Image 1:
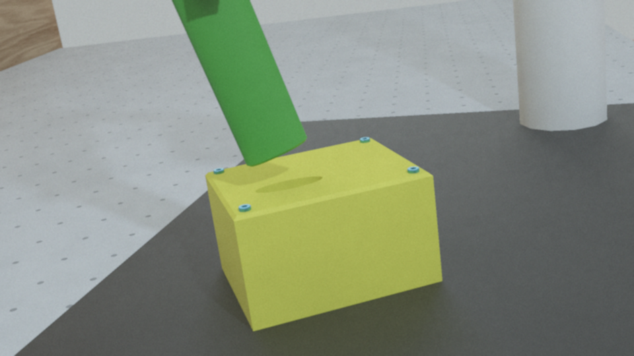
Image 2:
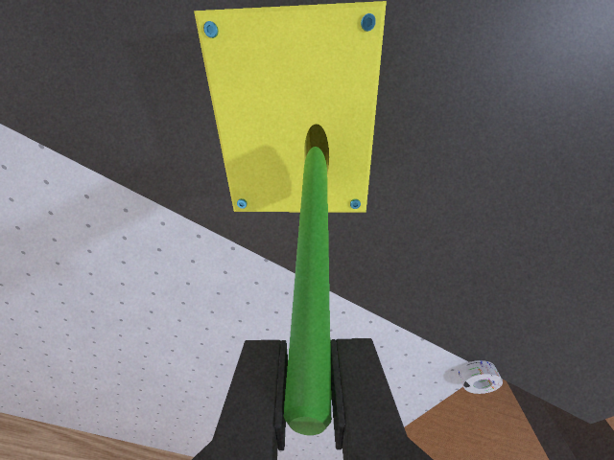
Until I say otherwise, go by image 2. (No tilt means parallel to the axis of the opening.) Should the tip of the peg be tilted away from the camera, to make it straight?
Yes
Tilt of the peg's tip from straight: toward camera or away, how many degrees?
Toward, 14°
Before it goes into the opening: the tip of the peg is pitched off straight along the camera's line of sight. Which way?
Toward the lens
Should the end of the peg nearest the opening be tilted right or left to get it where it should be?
right
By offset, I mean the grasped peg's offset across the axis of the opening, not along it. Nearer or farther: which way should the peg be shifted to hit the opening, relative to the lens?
Nearer
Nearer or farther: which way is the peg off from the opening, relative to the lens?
Farther
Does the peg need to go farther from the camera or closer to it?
Closer to the camera, by 2 mm.
